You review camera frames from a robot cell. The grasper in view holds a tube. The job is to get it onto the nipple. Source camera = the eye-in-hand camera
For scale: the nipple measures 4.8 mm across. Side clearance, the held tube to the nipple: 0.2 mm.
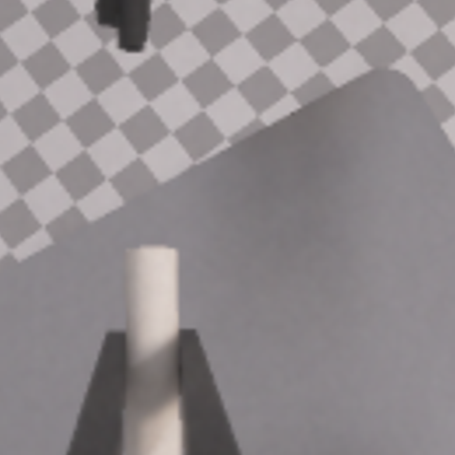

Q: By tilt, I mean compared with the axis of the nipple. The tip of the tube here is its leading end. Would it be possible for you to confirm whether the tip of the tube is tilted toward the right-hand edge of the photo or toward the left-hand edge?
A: It is tilted toward the left-hand edge.
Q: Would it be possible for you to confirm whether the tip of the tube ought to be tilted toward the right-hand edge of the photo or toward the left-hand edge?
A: It ought to be tilted toward the right-hand edge.
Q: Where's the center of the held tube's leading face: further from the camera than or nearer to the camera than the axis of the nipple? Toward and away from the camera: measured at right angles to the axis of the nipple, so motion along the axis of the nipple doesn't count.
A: further
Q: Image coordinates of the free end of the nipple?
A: [131, 48]
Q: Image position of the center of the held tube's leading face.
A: [150, 250]
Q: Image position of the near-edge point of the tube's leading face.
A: [151, 246]
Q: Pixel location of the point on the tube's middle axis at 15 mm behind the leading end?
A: [151, 353]
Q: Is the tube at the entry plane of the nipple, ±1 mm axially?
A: no
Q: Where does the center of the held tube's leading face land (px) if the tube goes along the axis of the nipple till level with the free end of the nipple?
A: [159, 67]
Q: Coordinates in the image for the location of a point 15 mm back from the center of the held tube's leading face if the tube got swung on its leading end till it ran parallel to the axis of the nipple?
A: [145, 353]
